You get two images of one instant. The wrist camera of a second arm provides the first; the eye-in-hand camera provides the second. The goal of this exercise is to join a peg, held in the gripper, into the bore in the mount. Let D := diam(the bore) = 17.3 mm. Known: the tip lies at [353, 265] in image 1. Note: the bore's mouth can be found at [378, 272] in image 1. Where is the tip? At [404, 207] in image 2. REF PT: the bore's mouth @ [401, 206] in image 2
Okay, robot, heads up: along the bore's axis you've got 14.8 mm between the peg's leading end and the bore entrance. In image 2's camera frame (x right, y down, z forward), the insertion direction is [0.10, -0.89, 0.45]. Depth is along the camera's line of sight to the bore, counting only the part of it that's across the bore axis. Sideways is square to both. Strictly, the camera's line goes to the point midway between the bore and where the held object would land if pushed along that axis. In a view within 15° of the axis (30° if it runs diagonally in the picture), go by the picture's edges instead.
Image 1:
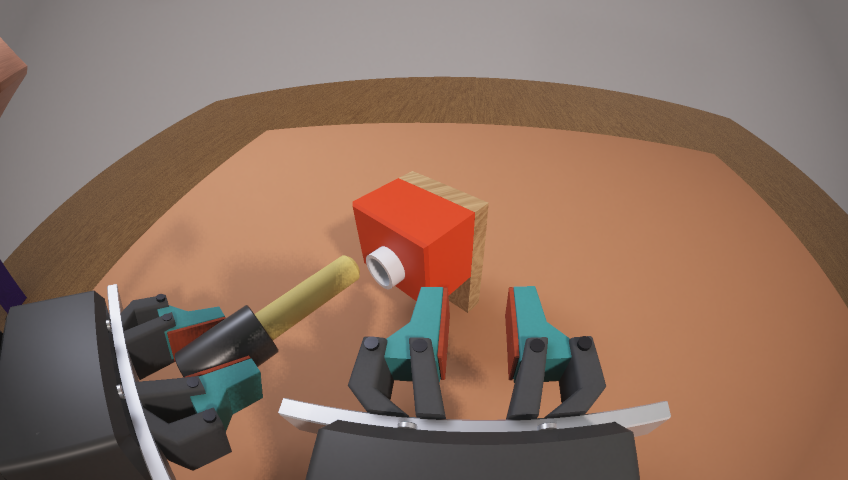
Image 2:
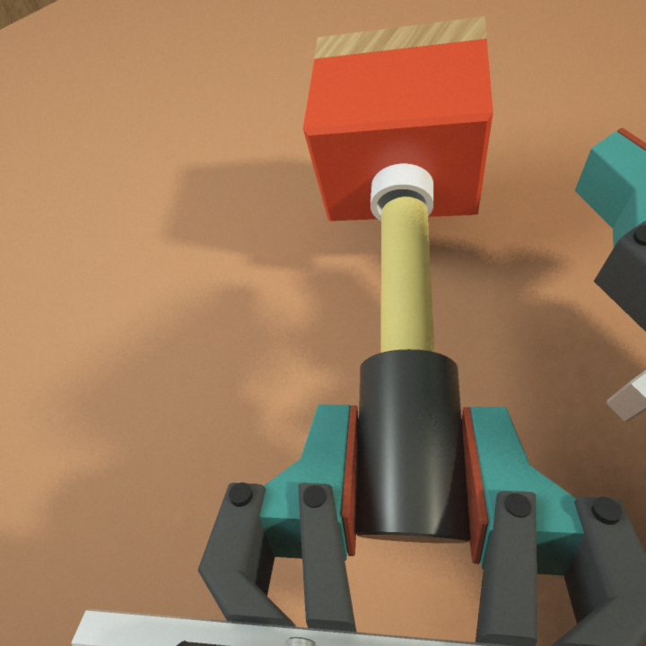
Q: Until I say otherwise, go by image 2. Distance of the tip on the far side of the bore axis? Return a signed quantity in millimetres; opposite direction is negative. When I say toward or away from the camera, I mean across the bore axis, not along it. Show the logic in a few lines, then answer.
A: Image 2: tip at [404, 207], bore at [401, 206]
Image 1: tip at [353, 265], bore at [378, 272]
Let g be the gap along the axis, d the offset away from image 2's camera, and s the offset to the right in image 2
s ≈ 0.9 mm
In image 2 it looks 0.4 mm out along the axis: 0.76 g + 0.65 d = 0.4
In image 1 it looks -9.6 mm across the axis (down is positive): 0.62 d + 0.79 s = -9.6
Solving: g = 14.7 mm, d = -16.6 mm
Final answer: -16.6
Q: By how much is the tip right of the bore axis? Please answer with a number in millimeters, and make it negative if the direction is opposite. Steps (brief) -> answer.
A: Tip at [404, 207], bore at [401, 206]
Gap along the axis ≈ 14.8 mm
Pushed straight in, it lands at [405, 171]
Its miss has a component of 2.6 px right
Scale that way ≈ 3.04 px/mm
Offset = 2.6 / 3.04 = 0.9 mm
Final answer: +0.9
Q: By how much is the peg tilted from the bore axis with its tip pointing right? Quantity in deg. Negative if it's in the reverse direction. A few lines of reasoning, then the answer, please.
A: Tip at [404, 207]
50 mm back along its center line: [407, 360]
If it were straight, that would be at [399, 359]
The difference has a component of 7.9 px right
At about 3.95 px/mm, that's 7.9 / 3.95 = 2.0 mm
Its tail end leans asin(2.0 / 50) = 2° that way, so its tip points left
Final answer: -2
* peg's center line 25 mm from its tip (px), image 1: [311, 294]
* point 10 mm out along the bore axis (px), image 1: [364, 282]
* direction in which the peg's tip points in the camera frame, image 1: [0.67, -0.48, 0.57]
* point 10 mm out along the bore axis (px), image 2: [400, 229]
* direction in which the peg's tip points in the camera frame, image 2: [0.06, -0.89, 0.45]
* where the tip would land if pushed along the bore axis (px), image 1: [376, 250]
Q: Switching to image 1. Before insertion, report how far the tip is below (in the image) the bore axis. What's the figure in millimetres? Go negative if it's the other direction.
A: -10.0
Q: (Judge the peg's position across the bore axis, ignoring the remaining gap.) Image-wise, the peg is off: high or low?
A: High
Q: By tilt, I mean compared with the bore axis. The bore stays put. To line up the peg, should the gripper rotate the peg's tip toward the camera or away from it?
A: Rotate the tip 2° toward the camera.
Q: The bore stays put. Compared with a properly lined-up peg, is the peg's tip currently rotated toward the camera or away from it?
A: The tip is rotated 2° away from the camera.
